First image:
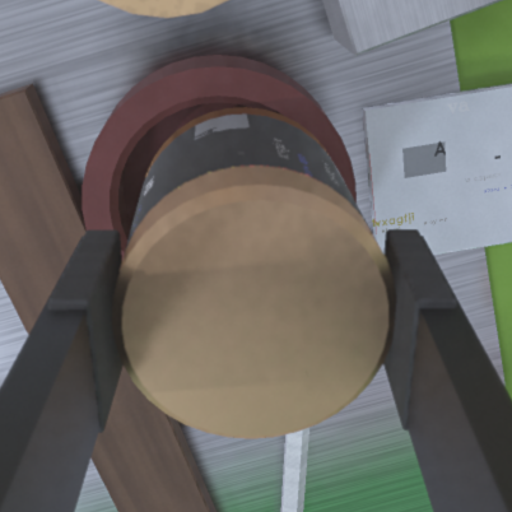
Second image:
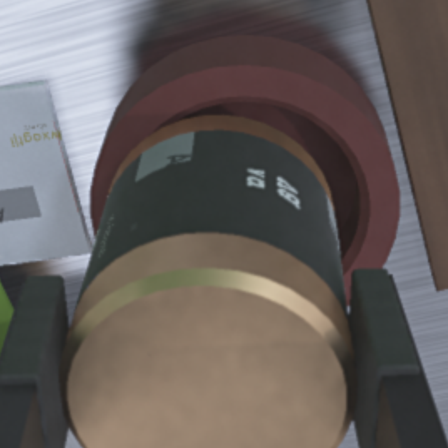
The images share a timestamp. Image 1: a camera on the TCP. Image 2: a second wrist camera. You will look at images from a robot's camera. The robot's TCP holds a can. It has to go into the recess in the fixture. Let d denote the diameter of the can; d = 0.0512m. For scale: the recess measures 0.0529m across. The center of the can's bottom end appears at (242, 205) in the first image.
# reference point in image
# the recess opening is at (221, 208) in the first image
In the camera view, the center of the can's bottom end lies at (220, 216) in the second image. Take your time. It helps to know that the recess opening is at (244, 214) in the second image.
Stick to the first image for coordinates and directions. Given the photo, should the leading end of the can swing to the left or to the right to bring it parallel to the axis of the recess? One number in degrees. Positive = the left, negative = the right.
0
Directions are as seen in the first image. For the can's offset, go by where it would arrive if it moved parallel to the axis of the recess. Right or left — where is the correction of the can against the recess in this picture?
Left
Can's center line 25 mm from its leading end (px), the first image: (246, 241)
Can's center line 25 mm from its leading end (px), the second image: (216, 274)
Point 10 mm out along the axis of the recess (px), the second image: (244, 236)
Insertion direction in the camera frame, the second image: [0.01, -0.52, 0.85]
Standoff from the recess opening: 0.2 mm
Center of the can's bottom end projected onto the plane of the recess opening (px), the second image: (220, 216)
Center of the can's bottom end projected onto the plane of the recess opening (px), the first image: (242, 205)
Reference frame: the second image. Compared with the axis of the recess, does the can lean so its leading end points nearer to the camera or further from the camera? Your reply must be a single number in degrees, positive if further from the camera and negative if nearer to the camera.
0
